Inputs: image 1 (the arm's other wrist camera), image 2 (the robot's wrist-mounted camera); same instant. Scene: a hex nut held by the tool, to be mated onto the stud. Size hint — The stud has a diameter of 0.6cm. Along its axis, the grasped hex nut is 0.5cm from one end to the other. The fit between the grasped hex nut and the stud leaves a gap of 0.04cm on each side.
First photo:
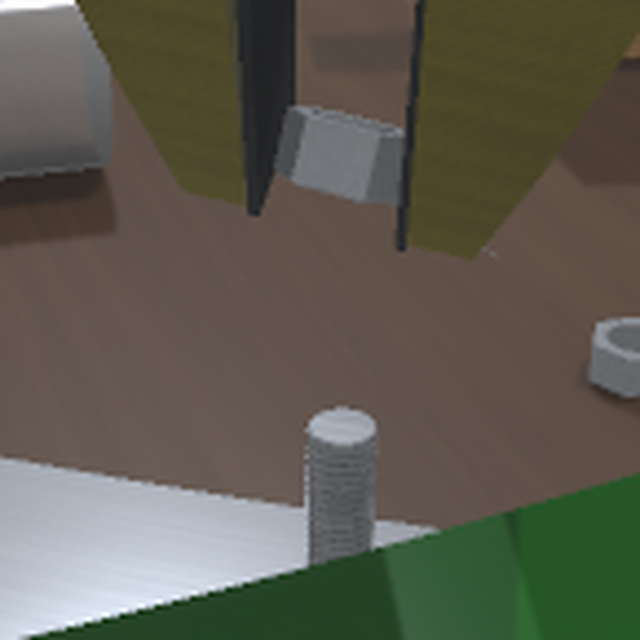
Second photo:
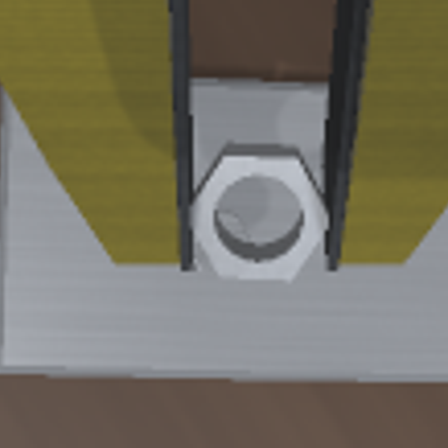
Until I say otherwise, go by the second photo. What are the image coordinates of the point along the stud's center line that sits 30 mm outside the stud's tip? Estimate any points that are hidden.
(275,229)
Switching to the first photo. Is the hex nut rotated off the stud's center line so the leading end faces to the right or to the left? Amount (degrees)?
Left, 13°
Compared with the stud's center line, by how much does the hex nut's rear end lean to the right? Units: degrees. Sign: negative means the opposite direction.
+13
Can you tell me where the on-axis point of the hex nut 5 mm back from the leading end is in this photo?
(355,123)
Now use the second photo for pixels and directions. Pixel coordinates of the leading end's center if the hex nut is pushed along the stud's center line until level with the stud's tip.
(218,213)
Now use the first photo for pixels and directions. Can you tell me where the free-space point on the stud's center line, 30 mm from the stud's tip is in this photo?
(348,83)
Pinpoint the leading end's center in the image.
(339,187)
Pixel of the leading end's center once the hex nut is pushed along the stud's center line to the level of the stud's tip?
(335,440)
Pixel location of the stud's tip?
(342,425)
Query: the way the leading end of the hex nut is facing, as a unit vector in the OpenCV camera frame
[-0.23, 0.96, 0.15]
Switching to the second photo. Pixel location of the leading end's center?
(258,202)
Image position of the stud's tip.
(218,239)
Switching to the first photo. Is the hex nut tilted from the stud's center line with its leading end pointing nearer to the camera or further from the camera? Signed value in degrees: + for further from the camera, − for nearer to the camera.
-15
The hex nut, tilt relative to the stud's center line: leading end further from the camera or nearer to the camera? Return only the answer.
Nearer
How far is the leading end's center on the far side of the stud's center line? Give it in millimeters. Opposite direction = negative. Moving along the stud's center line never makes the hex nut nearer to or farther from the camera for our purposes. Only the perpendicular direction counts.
-2.4
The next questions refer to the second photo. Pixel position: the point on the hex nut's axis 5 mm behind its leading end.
(258,218)
